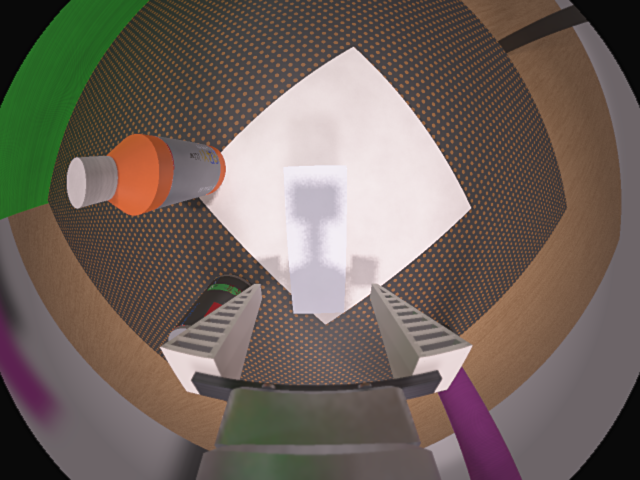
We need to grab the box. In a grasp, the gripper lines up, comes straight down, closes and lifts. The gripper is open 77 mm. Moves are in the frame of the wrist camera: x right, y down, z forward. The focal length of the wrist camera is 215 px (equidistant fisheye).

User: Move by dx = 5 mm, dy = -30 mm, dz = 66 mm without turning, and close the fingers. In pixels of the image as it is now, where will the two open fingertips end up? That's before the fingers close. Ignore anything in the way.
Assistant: [283, 245] and [360, 245]

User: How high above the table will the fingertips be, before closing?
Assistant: 34 mm

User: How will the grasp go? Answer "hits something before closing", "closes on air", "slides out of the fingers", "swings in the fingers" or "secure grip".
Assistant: secure grip

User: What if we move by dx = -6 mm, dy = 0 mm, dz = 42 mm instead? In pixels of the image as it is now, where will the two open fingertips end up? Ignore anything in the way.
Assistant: [267, 280] and [353, 280]

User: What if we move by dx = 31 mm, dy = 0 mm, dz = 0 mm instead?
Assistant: [305, 292] and [411, 288]

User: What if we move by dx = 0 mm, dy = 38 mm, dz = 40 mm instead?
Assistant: [274, 321] and [359, 321]

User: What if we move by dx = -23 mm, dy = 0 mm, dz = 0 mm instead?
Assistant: [231, 289] and [338, 291]

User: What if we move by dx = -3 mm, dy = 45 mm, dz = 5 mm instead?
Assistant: [262, 344] and [362, 344]

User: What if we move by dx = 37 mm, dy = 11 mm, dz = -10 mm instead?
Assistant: [313, 311] and [422, 305]

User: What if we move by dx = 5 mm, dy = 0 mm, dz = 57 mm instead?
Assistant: [281, 277] and [361, 277]
